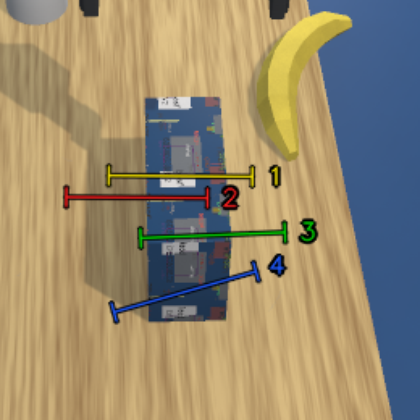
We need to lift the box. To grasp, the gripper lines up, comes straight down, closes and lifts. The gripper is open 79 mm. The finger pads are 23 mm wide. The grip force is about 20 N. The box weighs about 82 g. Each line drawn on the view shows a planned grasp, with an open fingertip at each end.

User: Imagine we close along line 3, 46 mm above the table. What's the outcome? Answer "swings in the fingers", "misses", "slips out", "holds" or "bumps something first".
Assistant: holds
